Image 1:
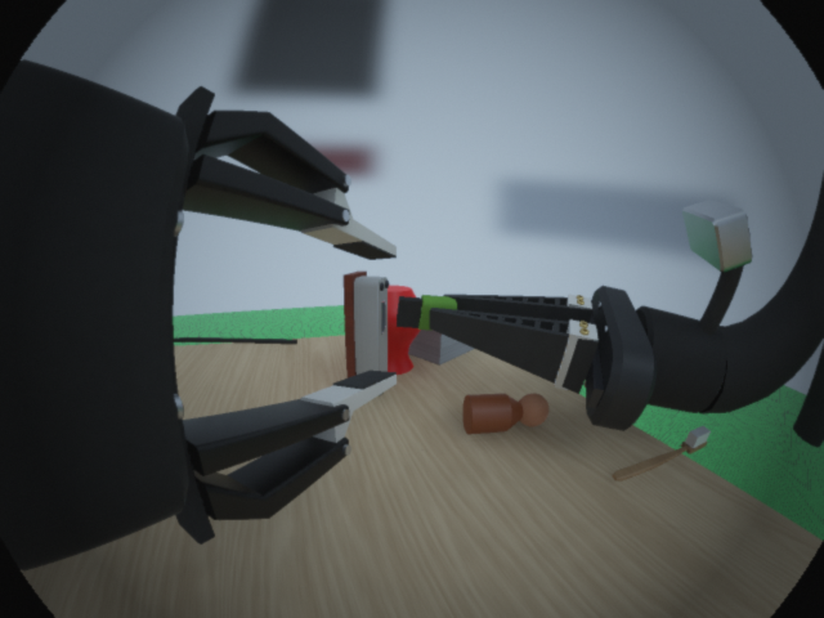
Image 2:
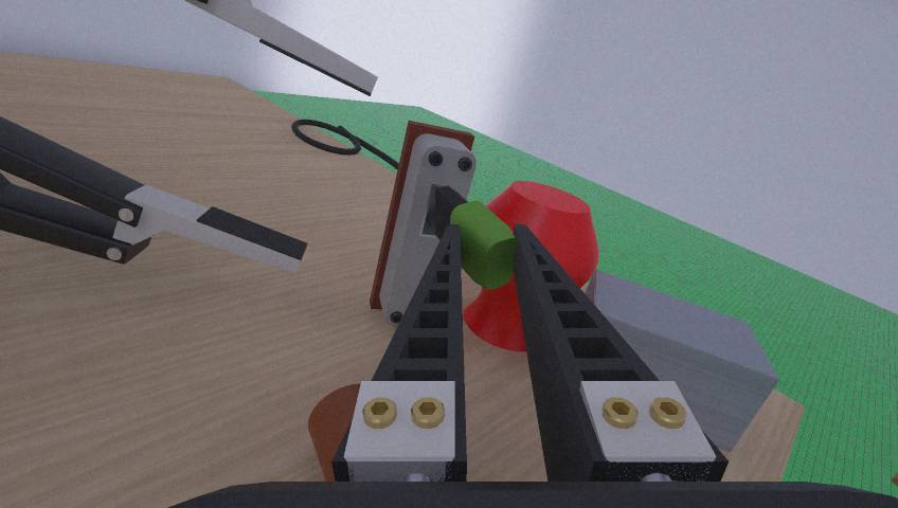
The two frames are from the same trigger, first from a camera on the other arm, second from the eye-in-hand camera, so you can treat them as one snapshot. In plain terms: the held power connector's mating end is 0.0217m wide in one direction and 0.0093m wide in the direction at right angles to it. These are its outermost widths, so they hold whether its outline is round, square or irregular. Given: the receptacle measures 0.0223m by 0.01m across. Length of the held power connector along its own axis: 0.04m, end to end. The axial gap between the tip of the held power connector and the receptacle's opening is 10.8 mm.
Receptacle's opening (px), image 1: (383, 316)
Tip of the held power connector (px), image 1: (397, 310)
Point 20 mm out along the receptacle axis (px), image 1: (410, 318)
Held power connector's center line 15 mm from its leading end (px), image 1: (418, 311)
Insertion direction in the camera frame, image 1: [-0.98, -0.07, 0.17]
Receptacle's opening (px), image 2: (438, 212)
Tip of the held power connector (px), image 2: (444, 209)
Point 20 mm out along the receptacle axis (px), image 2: (451, 232)
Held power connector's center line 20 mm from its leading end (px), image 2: (470, 234)
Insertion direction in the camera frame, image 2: [-0.27, -0.47, 0.84]
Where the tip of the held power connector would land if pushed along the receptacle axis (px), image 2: (438, 199)
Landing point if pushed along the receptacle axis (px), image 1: (382, 309)
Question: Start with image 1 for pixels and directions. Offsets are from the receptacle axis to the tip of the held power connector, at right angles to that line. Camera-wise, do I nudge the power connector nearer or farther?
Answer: farther
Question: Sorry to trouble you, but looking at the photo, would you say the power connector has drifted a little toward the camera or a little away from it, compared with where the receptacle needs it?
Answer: toward
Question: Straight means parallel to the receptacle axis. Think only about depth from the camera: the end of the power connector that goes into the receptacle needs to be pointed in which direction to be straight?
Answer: Away from the camera
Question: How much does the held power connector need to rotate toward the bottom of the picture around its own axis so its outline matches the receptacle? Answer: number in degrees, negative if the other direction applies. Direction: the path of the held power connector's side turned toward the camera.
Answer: -16
